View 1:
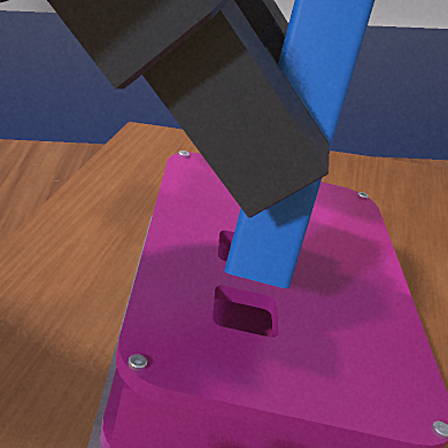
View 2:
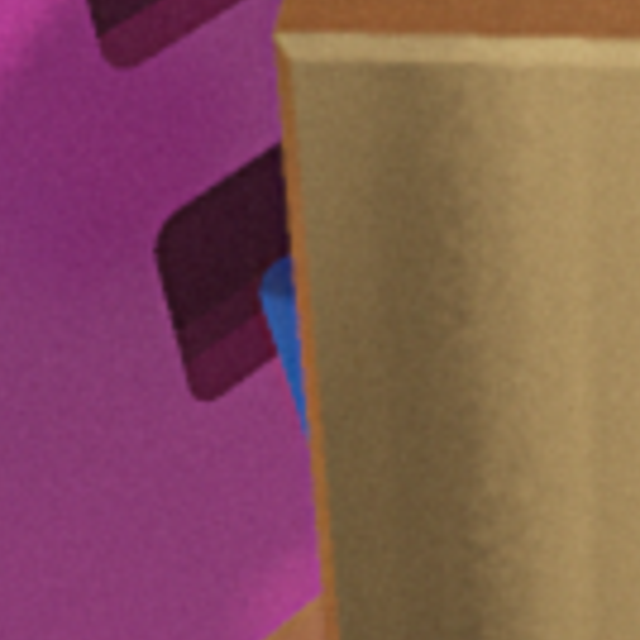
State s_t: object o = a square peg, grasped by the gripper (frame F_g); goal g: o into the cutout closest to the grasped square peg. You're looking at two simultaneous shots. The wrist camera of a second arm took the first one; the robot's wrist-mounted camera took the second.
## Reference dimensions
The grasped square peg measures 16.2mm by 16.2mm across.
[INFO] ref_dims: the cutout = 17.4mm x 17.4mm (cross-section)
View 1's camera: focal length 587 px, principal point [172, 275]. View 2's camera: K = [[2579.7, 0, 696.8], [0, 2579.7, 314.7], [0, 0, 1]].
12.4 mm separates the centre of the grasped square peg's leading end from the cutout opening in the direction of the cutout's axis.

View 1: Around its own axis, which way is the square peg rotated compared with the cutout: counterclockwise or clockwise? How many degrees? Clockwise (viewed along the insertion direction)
clockwise, 7.3°
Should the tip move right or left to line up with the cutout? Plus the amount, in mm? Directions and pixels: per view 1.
right, 0.5 mm
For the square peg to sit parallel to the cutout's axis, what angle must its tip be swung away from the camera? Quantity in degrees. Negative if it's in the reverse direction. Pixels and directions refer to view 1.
18.9
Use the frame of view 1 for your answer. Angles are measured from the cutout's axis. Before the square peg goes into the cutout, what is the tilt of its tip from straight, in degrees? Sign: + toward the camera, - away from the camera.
+18.9°
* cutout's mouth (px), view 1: [245, 310]
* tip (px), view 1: [257, 272]
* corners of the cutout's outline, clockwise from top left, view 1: [215, 283], [276, 297], [279, 339], [212, 324]
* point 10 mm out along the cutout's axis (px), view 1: [256, 280]
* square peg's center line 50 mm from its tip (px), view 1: [314, 67]
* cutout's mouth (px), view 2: [263, 261]
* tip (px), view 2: [378, 332]
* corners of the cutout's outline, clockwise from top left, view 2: [146, 229], [332, 104], [368, 289], [195, 415]
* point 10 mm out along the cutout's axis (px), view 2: [359, 315]
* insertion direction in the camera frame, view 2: [-0.76, -0.39, 0.52]
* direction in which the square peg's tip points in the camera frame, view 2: [-0.70, -0.12, 0.71]
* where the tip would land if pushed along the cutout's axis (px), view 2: [258, 264]
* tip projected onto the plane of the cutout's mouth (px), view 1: [244, 309]
